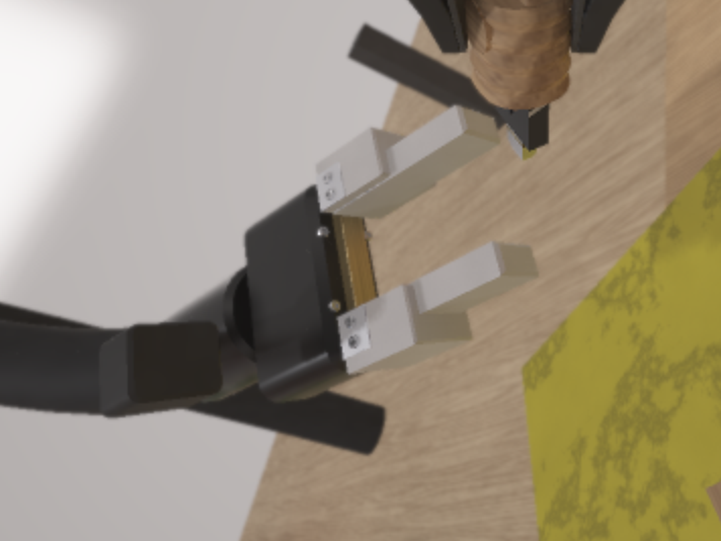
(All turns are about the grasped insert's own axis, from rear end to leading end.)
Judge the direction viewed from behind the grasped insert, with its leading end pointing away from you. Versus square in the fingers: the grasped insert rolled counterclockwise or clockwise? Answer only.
Counterclockwise
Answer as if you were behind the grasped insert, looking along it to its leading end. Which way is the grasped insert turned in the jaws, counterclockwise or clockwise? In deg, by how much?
Counterclockwise, 29°
